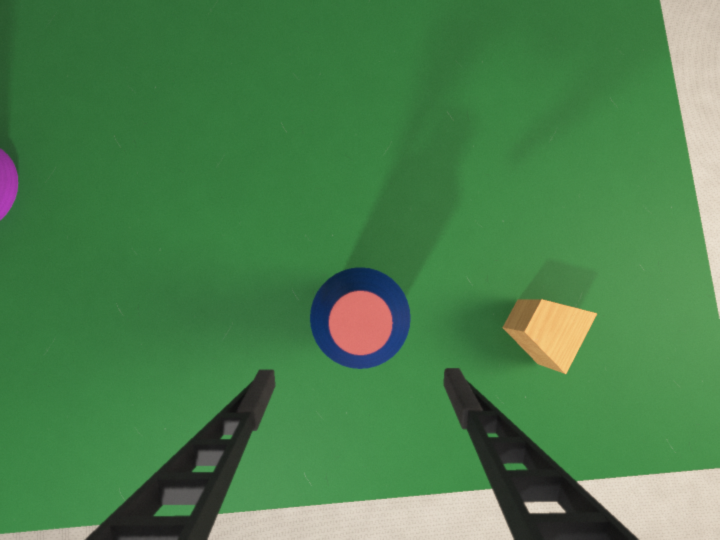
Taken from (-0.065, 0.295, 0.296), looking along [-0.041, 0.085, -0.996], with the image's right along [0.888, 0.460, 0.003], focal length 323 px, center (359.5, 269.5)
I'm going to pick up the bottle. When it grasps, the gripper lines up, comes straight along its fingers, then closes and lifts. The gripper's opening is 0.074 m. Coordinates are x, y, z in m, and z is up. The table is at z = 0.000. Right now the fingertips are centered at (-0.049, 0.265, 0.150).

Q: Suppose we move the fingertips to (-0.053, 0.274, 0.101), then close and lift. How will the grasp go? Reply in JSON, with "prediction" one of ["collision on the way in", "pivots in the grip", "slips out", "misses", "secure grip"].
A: {"prediction": "secure grip"}

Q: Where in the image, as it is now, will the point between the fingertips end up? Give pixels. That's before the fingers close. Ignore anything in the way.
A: (360, 341)
